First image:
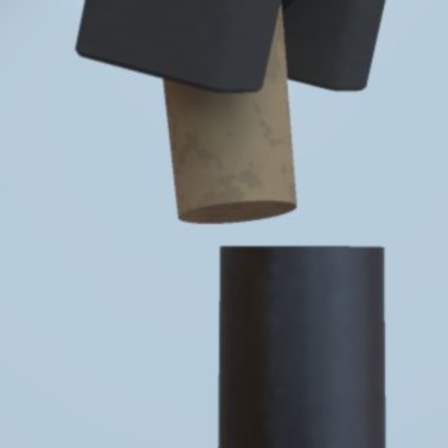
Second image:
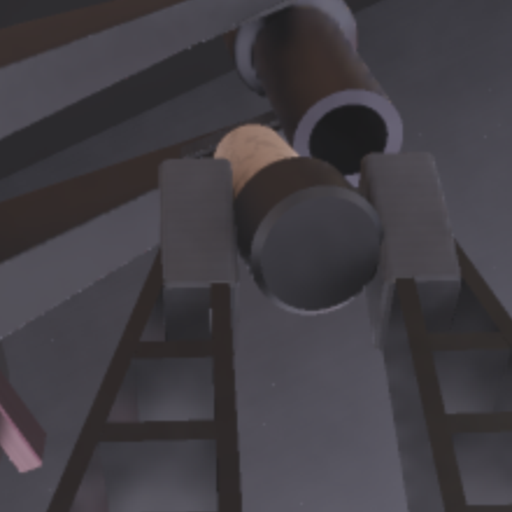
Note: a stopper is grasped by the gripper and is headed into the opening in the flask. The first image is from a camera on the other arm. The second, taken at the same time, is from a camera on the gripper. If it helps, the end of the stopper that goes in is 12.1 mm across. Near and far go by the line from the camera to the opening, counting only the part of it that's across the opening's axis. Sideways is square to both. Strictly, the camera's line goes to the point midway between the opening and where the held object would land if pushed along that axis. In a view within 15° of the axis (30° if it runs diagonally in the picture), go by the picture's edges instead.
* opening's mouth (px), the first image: [301, 246]
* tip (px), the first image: [237, 212]
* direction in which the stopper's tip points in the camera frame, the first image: [0.10, 0.96, -0.27]
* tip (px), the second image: [250, 160]
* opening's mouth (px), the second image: [348, 140]
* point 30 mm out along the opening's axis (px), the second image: [410, 251]
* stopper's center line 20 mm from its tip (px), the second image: [289, 212]
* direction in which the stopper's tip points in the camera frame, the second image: [-0.20, -0.30, 0.93]
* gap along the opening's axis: 3.0 mm
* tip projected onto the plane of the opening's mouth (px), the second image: [246, 151]
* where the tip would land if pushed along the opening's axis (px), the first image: [237, 244]
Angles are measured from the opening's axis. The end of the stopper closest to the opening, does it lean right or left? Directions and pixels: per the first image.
It leans right.
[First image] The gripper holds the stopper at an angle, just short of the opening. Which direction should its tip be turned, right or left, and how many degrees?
Left, 6 degrees
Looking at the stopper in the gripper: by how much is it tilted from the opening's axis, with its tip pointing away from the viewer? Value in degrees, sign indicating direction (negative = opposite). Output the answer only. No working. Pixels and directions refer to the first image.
-8
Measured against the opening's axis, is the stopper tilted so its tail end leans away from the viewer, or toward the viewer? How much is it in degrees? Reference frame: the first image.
away, 8°
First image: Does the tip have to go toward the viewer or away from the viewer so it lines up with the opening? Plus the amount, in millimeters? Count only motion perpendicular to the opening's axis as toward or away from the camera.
away, 14.4 mm
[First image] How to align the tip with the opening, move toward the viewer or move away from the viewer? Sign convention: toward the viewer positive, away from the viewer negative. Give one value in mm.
-14.4
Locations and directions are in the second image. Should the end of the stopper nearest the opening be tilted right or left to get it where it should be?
right
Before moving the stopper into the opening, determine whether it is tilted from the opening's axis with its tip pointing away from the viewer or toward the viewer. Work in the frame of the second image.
away
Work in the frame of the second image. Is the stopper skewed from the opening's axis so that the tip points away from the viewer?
yes
